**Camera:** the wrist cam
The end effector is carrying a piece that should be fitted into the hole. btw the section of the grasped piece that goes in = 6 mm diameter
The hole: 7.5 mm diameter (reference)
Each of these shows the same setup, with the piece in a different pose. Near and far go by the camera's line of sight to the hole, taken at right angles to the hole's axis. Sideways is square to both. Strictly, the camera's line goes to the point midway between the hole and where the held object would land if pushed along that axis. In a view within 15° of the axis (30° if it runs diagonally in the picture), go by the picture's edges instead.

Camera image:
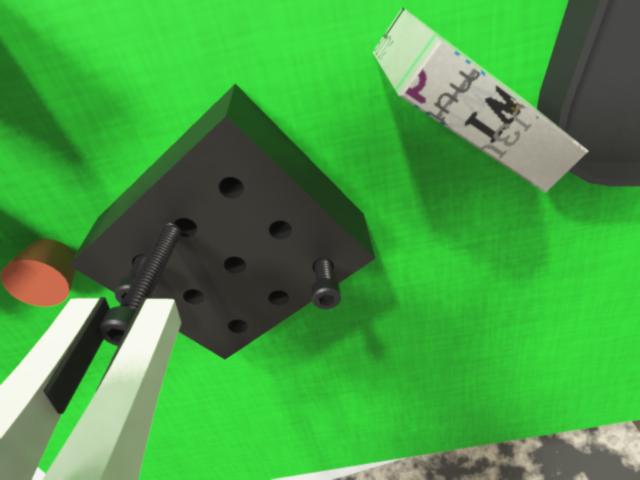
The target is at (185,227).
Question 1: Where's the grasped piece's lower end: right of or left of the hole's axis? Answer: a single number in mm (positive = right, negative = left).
-3.5
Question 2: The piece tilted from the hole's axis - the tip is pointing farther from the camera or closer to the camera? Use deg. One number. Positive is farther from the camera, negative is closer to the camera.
-2.5
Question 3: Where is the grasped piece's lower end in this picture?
(171,230)
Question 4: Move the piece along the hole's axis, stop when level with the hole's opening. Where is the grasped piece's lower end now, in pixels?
(172,227)
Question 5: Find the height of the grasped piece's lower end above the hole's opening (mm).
1.4 mm

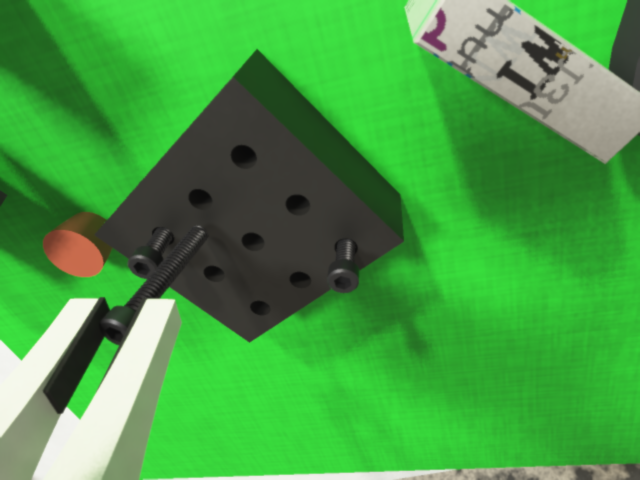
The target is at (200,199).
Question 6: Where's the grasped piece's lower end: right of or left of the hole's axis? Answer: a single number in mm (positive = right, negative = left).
+4.8
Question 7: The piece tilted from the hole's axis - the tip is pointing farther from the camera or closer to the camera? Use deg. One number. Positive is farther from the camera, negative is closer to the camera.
-5.0
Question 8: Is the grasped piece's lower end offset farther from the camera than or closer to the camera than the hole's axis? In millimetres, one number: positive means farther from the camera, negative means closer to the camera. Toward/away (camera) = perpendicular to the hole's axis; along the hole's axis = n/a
+8.3
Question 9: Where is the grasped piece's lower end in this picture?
(200,232)
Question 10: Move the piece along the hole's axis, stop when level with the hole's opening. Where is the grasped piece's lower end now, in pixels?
(204,225)
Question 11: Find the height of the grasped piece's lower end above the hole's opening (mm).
4.0 mm

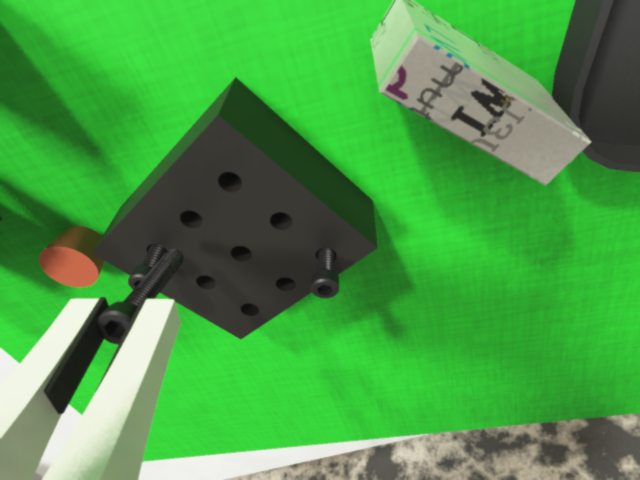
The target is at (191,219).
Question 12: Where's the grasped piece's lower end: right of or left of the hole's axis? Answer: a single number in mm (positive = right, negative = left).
-0.2
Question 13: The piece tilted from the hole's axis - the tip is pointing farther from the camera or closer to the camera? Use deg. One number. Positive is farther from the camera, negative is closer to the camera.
+17.5
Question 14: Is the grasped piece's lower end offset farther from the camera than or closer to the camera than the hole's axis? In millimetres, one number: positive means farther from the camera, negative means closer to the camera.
+7.3
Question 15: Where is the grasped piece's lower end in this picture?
(175,256)
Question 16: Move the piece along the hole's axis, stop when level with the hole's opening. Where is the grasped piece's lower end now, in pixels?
(184,234)
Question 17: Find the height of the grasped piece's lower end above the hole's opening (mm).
11.5 mm

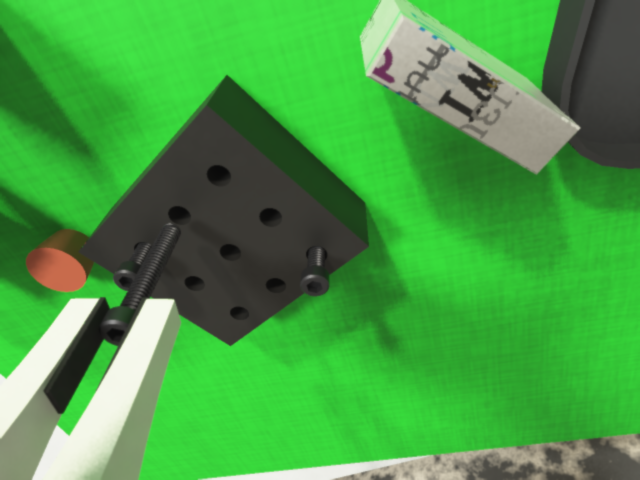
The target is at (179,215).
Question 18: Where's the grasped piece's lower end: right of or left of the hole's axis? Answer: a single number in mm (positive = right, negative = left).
0.0
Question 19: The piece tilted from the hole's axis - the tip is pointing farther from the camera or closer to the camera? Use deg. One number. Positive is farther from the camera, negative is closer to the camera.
0.0
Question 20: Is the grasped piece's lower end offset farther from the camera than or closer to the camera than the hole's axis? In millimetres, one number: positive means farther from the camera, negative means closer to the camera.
0.0
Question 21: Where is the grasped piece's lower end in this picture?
(171,230)
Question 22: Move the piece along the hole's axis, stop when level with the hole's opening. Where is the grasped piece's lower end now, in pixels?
(179,215)
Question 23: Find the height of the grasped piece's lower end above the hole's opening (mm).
8.4 mm

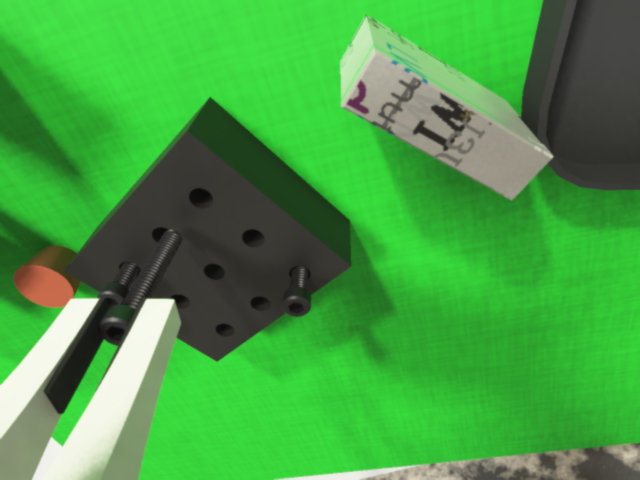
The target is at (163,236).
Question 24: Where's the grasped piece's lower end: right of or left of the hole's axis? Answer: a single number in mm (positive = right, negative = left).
+2.9
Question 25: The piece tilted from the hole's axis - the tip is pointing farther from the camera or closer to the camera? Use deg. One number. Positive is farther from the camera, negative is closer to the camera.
+3.4
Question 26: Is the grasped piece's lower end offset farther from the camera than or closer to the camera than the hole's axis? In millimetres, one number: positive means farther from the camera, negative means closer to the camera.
-6.4
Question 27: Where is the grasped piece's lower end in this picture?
(173,237)
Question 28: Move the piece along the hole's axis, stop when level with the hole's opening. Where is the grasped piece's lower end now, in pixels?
(178,227)
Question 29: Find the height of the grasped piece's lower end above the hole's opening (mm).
5.5 mm

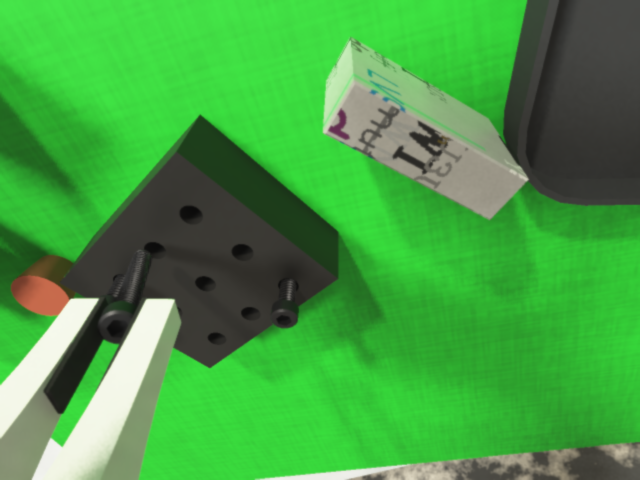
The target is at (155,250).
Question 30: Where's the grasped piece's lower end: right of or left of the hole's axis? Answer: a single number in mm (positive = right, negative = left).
-2.4
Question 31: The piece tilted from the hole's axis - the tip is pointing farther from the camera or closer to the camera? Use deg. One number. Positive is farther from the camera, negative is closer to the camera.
+21.6
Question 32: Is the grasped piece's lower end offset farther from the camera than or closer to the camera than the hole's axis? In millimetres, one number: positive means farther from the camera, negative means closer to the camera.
-3.2
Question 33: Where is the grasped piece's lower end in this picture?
(142,257)
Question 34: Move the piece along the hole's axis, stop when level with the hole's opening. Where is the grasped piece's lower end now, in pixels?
(151,241)
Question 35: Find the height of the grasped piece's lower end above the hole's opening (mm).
8.7 mm

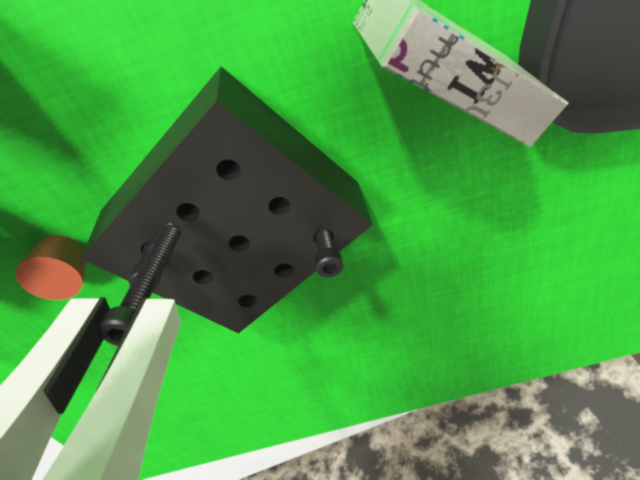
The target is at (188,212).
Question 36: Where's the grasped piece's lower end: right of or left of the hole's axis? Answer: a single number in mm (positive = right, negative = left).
-3.8
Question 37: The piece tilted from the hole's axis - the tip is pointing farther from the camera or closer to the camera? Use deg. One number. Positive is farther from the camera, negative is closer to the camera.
+0.3
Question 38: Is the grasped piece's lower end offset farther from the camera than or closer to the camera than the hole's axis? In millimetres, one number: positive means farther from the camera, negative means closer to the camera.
+1.6
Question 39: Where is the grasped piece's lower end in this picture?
(171,230)
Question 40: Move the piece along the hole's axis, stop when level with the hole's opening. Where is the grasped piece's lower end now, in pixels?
(175,213)
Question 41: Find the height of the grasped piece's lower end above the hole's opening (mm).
8.7 mm

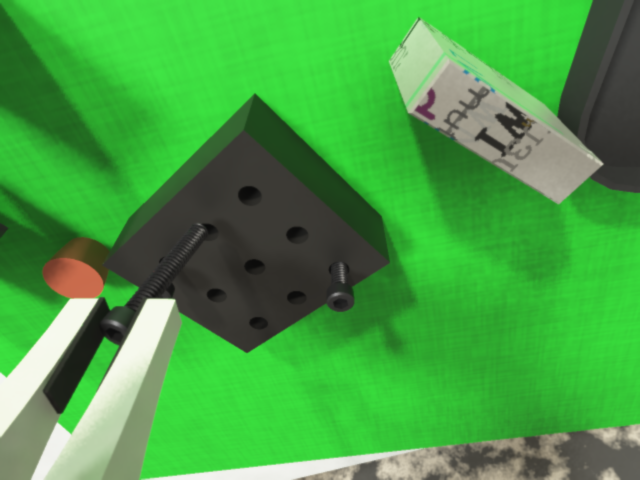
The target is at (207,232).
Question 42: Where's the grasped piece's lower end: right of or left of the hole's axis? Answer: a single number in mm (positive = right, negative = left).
-2.4
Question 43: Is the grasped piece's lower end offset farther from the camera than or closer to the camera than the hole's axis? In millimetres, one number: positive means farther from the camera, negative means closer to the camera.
-6.7
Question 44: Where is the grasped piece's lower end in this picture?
(199,230)
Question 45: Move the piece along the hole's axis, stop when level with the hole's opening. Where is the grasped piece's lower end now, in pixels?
(205,214)
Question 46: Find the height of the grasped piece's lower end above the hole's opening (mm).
8.2 mm
